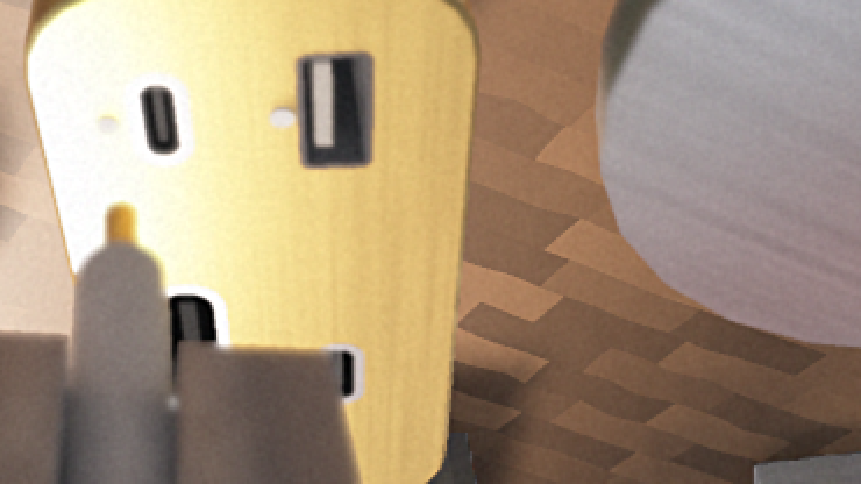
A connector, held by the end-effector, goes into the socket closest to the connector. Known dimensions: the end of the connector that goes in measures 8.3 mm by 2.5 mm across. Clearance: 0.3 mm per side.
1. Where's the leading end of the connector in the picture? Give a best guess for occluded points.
(119, 245)
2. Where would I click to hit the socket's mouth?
(159, 120)
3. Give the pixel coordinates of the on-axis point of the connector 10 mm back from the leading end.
(118, 356)
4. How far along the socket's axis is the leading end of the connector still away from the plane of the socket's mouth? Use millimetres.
14 mm
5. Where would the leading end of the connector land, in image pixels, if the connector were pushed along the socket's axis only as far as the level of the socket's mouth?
(128, 100)
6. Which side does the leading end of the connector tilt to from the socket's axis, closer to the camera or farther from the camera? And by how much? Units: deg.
13° farther
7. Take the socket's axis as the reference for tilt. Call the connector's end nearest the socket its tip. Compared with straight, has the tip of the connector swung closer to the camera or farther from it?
farther
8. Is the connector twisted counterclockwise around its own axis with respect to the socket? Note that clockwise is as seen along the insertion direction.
no
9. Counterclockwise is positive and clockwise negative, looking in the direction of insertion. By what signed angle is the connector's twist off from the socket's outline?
-8°
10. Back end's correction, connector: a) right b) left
b
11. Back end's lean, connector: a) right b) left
a
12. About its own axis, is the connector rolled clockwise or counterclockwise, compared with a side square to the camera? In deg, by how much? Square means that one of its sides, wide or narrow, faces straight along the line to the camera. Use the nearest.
2° clockwise
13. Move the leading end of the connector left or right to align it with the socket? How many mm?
3 mm right
